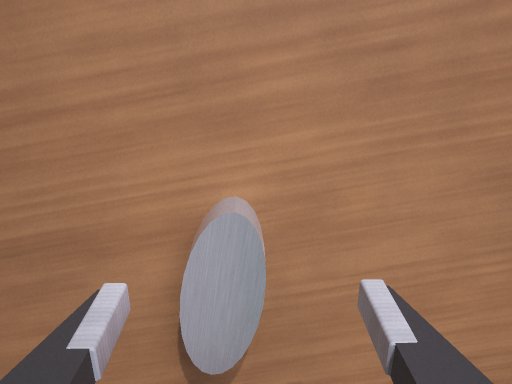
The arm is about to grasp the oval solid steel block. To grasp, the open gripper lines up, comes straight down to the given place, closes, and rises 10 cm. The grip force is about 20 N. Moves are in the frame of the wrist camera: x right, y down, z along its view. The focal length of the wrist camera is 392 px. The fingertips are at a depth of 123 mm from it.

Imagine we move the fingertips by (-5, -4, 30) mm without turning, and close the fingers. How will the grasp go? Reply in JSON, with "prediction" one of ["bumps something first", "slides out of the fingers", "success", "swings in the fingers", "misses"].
{"prediction": "misses"}
